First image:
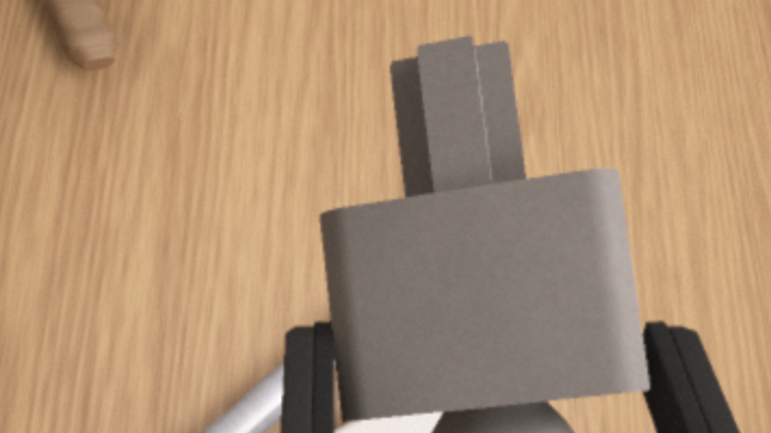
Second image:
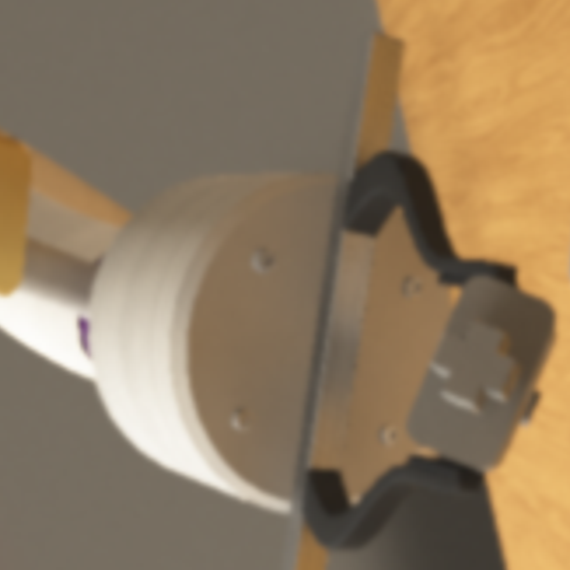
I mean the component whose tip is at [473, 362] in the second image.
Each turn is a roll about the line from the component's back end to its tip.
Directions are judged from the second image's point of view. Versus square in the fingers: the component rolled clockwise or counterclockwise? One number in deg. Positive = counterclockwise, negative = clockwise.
-13.2
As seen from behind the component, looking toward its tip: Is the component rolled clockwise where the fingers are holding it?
no
